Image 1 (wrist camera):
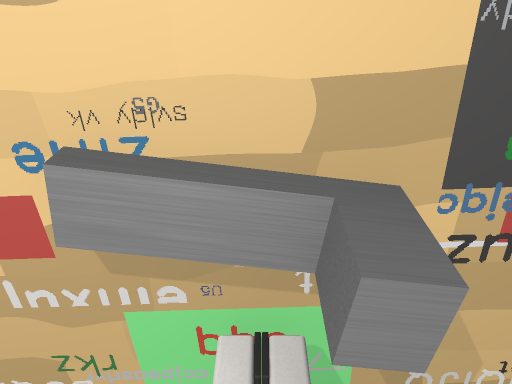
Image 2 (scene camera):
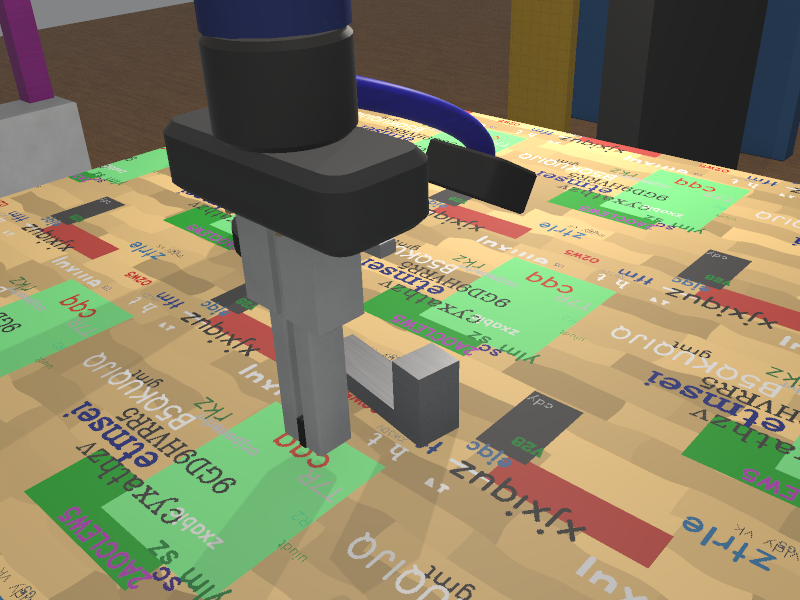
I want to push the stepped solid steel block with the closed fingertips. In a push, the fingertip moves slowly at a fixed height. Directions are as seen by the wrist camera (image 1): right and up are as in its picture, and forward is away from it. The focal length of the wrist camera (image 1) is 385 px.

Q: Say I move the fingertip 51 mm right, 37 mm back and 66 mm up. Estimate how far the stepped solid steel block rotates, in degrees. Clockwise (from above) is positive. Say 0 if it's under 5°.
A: -43
